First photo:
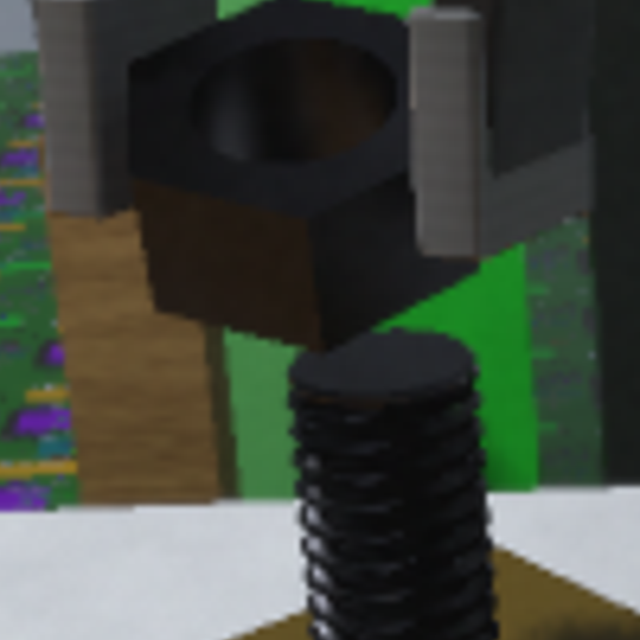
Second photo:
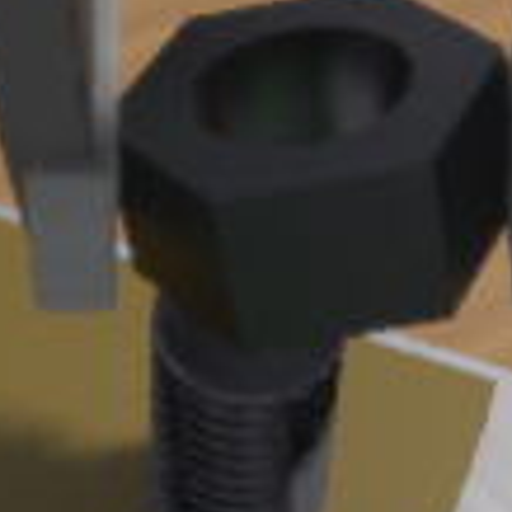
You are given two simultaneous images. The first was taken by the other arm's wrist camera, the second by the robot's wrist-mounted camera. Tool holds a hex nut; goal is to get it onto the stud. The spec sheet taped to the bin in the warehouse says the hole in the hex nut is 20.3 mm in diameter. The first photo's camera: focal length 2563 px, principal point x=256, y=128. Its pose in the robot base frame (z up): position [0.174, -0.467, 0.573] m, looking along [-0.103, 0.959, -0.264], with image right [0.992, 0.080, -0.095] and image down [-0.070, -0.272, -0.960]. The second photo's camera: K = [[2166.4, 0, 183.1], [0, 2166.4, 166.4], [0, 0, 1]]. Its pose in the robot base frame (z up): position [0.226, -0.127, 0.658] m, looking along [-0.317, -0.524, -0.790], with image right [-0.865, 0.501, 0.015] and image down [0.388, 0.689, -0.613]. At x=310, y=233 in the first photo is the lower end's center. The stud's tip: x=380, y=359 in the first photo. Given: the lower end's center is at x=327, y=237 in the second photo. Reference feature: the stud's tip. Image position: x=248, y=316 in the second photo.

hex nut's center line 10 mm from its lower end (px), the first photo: x=300, y=155
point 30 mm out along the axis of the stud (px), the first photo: x=355, y=70
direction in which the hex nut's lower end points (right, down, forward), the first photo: [0.11, 0.79, 0.60]
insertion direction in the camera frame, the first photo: [0.10, 0.96, 0.26]
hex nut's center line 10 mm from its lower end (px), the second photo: x=311, y=149
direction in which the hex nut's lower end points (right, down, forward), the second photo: [0.18, 0.82, 0.54]
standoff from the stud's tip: 12.7 mm
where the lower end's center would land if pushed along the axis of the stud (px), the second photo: x=318, y=313
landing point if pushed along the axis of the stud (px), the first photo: x=321, y=352
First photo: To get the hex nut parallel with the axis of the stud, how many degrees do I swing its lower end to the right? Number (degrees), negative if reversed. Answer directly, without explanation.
-1
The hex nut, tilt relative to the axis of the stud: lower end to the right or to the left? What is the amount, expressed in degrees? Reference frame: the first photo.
1° right
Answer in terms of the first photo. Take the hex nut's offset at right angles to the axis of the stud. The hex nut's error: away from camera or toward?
Away from the camera.
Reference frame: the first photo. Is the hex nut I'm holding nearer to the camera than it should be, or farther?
It's farther than it should be.
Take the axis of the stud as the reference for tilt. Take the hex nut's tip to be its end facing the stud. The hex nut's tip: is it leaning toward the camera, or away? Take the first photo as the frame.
away
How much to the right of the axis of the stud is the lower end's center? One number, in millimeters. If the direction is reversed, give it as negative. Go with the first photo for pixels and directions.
-5.9
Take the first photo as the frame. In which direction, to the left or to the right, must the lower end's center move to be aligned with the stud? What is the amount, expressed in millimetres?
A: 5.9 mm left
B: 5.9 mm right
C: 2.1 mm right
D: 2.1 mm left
B
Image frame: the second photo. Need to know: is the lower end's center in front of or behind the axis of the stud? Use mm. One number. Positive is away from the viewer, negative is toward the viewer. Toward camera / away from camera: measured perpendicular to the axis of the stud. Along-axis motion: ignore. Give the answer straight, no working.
1.1
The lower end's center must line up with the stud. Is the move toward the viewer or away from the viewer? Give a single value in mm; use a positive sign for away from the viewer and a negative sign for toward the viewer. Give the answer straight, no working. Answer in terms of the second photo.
-1.1
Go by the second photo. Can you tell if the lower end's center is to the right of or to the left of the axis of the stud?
right
